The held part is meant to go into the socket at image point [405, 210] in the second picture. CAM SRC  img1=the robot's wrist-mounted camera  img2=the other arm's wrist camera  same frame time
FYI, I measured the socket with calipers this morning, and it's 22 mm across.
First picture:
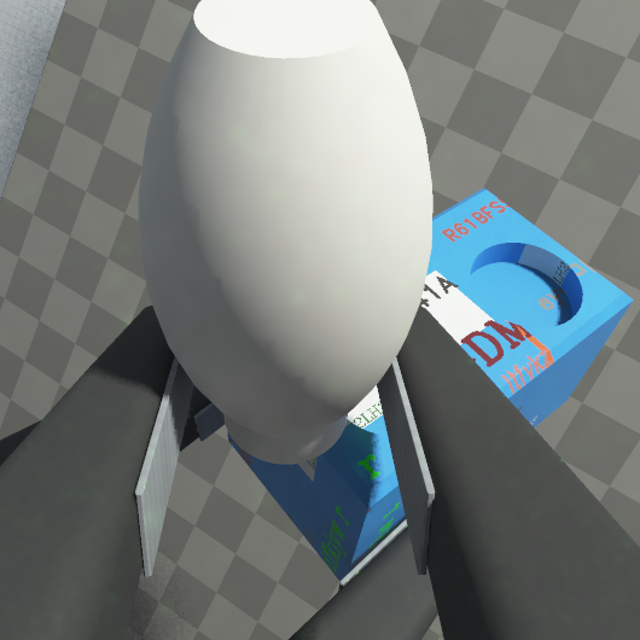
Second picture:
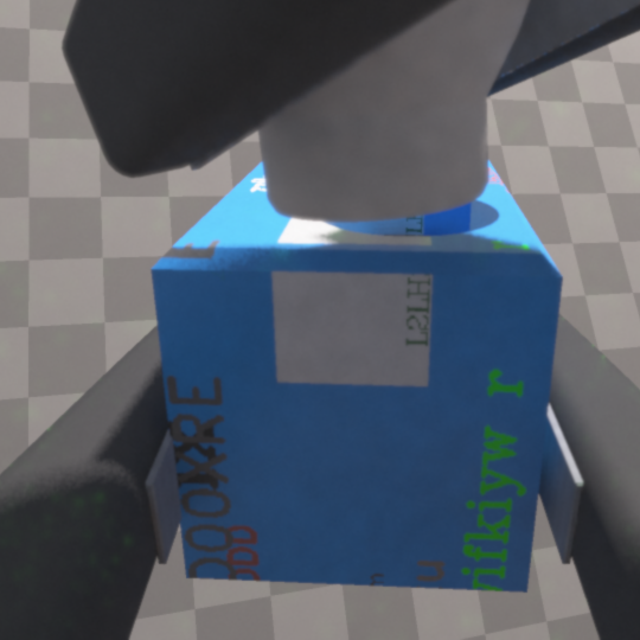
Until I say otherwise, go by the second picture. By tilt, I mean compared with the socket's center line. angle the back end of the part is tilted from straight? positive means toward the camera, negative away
-2°
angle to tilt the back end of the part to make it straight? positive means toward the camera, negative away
+2°
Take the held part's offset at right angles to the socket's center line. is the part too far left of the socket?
yes
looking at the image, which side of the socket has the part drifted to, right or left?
left
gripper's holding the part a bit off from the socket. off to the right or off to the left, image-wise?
to the left
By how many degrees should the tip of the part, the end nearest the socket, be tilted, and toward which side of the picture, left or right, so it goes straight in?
5° to the left
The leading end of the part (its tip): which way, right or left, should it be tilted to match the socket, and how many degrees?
Left, 5°
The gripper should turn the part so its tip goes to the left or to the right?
So the tip goes to the left.
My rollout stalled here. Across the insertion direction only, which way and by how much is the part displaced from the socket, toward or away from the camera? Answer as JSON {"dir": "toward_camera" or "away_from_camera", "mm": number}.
{"dir": "toward_camera", "mm": 21}
